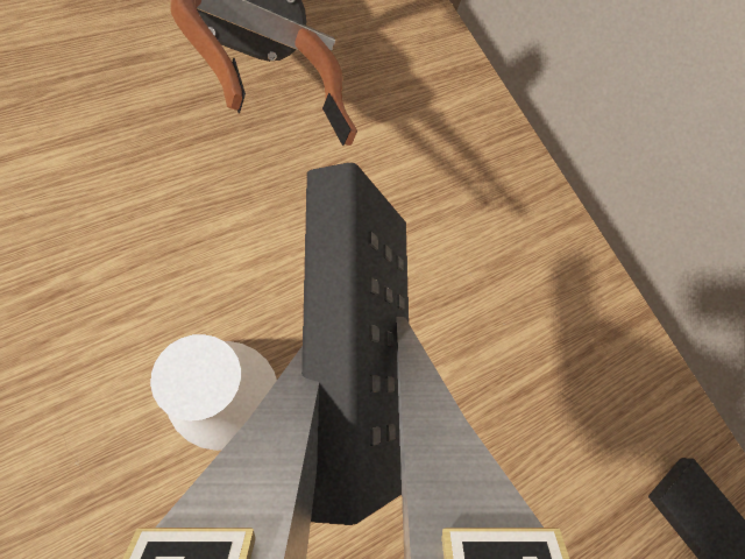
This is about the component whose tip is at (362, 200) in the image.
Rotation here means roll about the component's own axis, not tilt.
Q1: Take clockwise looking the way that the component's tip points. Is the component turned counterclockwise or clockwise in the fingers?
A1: Counterclockwise
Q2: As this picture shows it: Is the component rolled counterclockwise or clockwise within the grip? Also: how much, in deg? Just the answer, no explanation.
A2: 20° counterclockwise
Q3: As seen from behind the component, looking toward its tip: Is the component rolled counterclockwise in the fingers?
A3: Yes
